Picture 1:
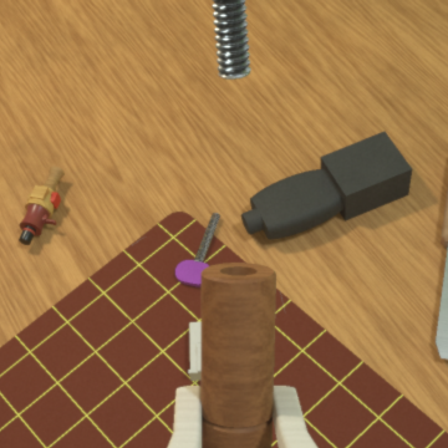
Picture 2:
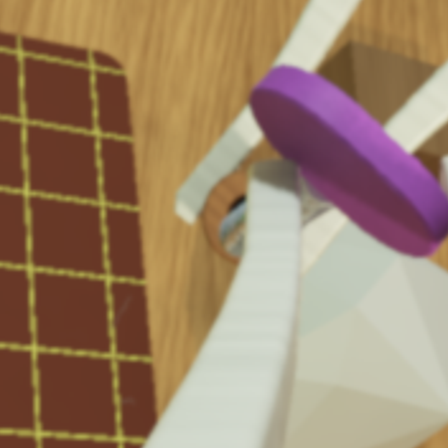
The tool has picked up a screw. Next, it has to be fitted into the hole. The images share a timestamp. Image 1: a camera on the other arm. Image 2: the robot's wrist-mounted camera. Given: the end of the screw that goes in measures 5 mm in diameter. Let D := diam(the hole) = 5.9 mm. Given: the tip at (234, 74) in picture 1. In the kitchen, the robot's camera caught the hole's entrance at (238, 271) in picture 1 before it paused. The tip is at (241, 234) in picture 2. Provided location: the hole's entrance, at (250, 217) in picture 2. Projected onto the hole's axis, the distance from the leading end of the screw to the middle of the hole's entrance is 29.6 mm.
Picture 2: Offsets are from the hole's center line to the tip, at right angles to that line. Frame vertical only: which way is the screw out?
Toward the bottom

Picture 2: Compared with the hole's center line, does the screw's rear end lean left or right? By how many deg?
right, 15 degrees

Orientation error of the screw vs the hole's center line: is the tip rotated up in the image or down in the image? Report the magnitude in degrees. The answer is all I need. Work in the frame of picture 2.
down, 10 degrees

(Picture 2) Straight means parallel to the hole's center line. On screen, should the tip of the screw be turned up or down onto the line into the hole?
up
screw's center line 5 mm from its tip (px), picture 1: (231, 40)
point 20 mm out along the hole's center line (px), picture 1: (240, 141)
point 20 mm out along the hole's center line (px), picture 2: (244, 219)
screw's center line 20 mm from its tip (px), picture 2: (290, 202)
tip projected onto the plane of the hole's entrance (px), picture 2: (250, 228)
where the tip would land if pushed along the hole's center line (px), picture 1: (232, 269)

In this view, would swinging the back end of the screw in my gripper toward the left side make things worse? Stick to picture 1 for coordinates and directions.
Yes

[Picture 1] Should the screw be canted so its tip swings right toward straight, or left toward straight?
Left

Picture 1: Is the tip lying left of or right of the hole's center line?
left

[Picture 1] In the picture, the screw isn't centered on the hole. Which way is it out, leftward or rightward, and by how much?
Leftward, 0.9 mm
